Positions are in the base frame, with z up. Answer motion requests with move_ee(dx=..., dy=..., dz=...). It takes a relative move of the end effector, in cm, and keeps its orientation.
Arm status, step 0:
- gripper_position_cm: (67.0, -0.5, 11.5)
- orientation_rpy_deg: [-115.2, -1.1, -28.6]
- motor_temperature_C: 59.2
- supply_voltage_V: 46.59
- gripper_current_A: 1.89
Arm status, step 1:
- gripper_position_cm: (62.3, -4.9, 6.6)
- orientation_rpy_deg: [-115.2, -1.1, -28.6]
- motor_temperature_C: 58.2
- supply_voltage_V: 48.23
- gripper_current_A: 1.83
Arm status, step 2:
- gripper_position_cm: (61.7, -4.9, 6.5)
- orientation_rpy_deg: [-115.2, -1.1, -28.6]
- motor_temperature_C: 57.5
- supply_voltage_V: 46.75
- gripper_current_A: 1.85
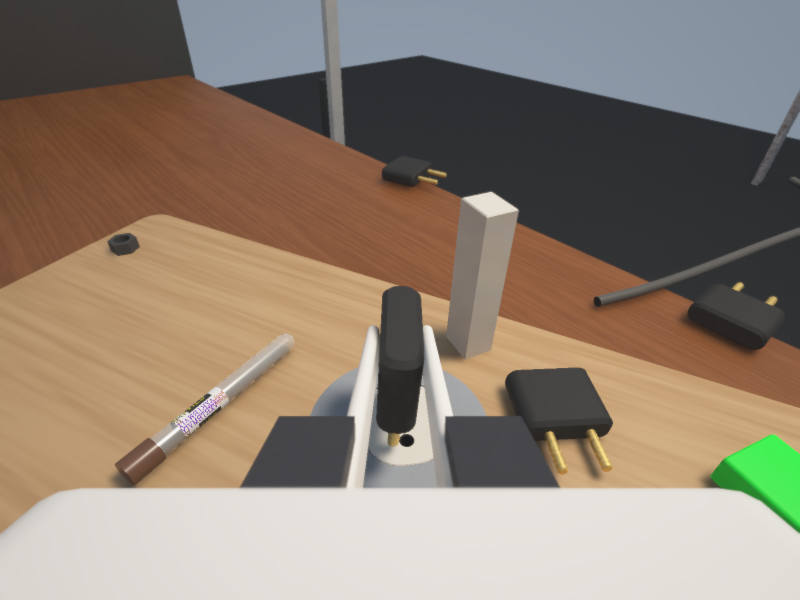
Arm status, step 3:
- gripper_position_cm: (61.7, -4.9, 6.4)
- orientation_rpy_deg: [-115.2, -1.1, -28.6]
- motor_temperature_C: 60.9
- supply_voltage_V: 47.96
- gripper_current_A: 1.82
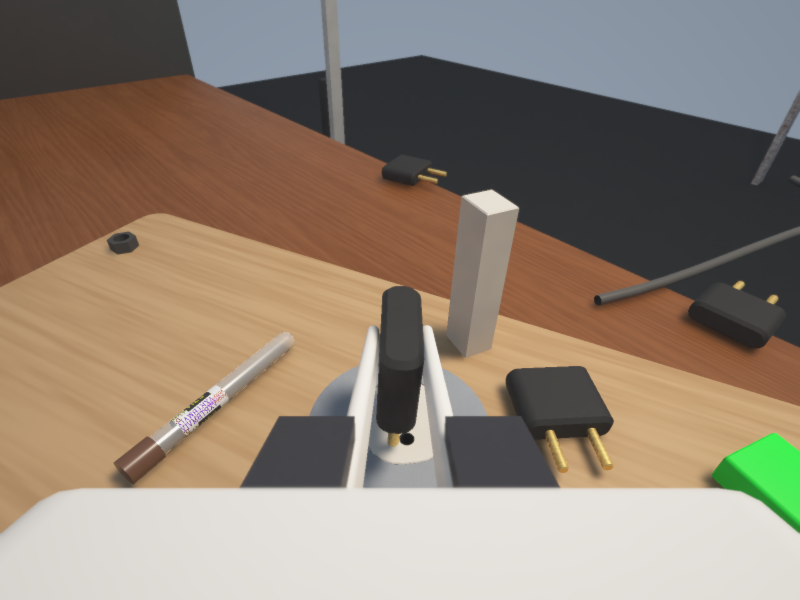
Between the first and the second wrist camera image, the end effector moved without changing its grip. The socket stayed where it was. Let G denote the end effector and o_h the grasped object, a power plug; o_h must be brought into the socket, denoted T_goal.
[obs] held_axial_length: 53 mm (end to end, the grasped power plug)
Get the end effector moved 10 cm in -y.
move_ee(dx=0.0, dy=-10.0, dz=0.0)
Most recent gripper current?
1.82 A
